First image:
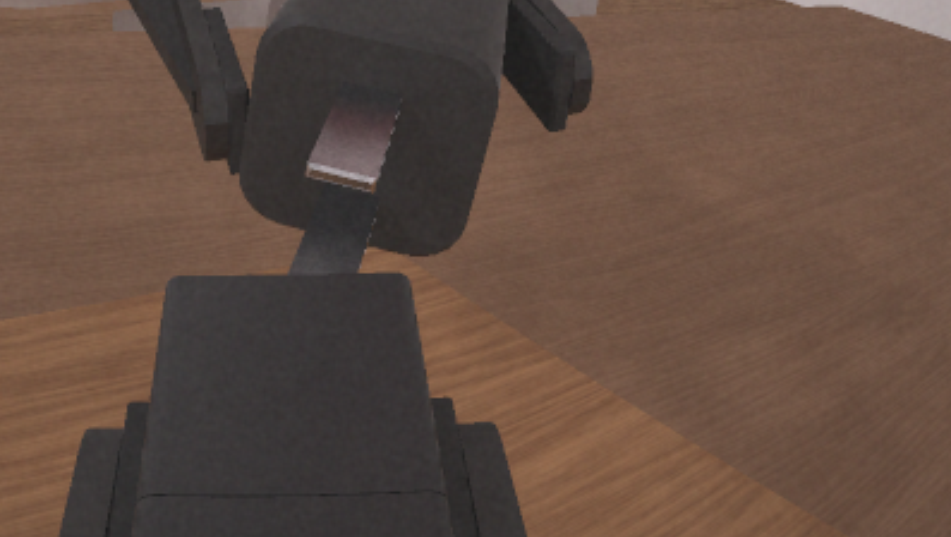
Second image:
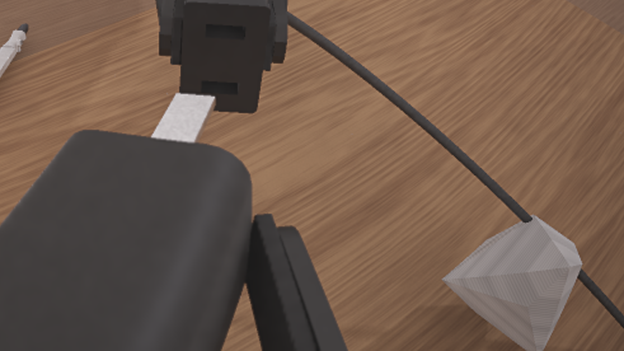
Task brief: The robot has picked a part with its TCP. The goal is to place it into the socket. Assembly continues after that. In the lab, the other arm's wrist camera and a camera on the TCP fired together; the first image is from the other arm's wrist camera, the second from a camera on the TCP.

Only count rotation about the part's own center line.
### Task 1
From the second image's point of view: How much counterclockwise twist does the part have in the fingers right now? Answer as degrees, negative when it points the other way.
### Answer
10
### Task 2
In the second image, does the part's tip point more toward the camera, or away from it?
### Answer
away
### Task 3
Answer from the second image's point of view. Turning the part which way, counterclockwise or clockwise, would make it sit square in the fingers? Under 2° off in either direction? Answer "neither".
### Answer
clockwise
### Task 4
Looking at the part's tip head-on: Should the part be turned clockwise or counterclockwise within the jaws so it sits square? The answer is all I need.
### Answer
counterclockwise
